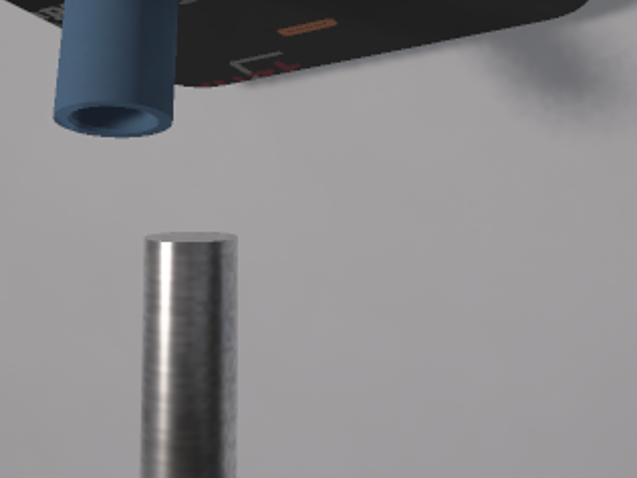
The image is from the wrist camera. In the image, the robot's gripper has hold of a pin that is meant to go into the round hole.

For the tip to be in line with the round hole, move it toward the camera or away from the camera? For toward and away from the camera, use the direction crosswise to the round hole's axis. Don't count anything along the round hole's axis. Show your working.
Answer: Tip at [191, 236], round hole at [113, 120]
Gap along the axis ≈ 15.2 mm
Pushed straight in, it lands at [196, 88]
Its miss has a component of 35.3 px toward the camera
Scale that way ≈ 2.92 px/mm
Offset = 35.3 / 2.92 = 12.1 mm
Final answer: away
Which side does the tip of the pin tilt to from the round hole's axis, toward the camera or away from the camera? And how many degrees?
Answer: 17 degrees toward
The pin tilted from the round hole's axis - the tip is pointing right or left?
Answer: left
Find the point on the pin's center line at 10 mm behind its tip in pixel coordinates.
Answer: [189, 344]
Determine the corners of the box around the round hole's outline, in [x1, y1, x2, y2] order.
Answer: [71, 107, 154, 132]
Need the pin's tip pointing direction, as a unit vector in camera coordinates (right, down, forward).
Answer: [0.00, -0.99, 0.14]
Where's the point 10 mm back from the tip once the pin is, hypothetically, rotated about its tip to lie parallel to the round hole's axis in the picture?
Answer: [187, 346]
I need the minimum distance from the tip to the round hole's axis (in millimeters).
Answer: 14.9
